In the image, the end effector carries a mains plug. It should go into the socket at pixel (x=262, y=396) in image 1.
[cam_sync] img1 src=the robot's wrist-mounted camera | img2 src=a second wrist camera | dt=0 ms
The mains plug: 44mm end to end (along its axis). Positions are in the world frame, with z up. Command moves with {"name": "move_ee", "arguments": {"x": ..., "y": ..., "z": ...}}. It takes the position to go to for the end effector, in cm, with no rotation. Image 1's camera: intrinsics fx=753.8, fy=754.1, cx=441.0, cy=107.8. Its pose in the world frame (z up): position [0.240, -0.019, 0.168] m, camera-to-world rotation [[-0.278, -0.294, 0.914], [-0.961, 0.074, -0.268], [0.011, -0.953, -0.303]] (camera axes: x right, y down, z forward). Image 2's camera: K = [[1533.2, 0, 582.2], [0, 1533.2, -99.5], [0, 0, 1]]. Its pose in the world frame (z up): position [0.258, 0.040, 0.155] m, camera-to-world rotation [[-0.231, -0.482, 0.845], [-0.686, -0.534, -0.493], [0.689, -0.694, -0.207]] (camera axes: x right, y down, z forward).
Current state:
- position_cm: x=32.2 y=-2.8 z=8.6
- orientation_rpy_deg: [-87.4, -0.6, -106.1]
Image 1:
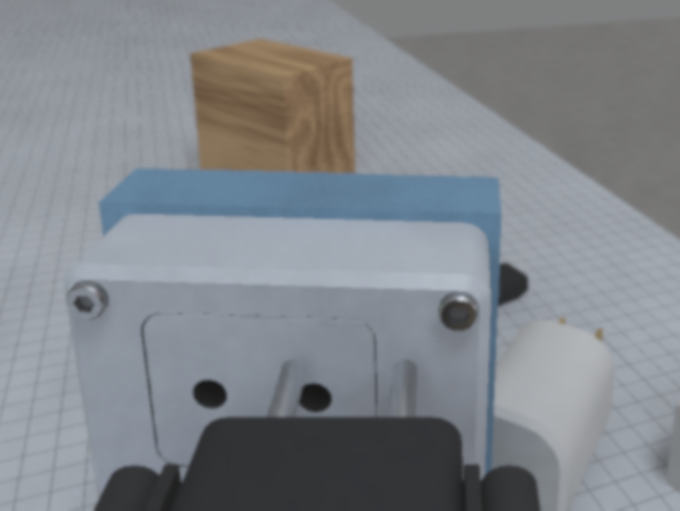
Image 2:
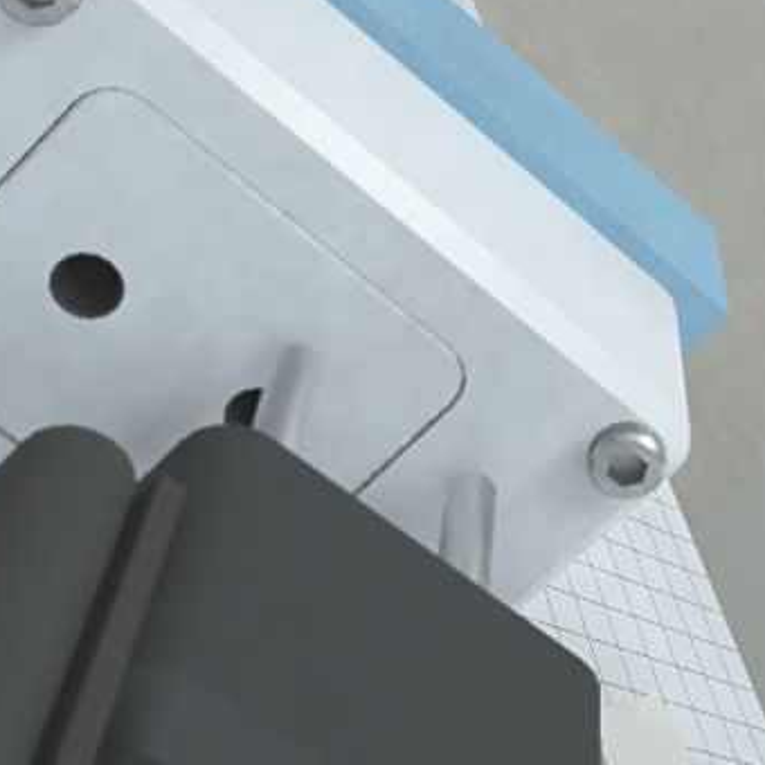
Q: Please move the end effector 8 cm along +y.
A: {"name": "move_ee", "arguments": {"x": 32.2, "y": 5.2, "z": 8.6}}
